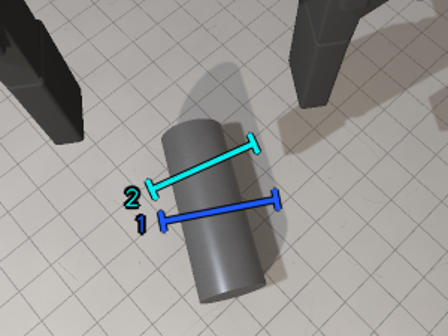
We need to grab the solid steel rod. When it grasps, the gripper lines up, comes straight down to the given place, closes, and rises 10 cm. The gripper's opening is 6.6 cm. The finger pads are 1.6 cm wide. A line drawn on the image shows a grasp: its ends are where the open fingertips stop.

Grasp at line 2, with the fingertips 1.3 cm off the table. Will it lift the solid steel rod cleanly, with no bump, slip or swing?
No
